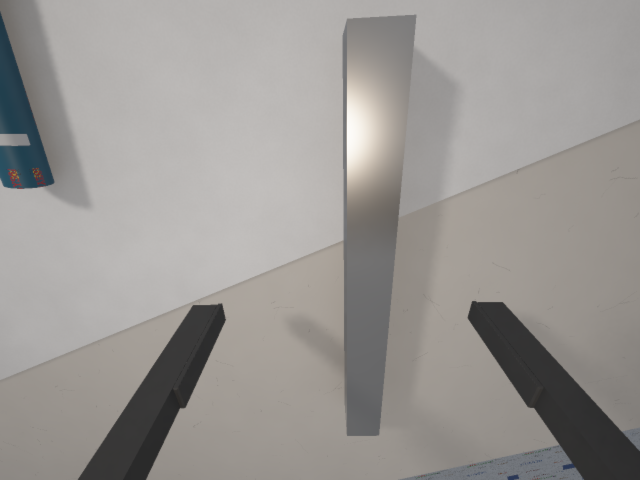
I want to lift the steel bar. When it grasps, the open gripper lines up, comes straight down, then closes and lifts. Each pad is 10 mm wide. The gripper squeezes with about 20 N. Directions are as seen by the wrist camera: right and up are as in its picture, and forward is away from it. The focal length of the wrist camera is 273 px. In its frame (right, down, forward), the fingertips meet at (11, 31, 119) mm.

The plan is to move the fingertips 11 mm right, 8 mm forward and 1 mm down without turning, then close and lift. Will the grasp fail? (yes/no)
yes
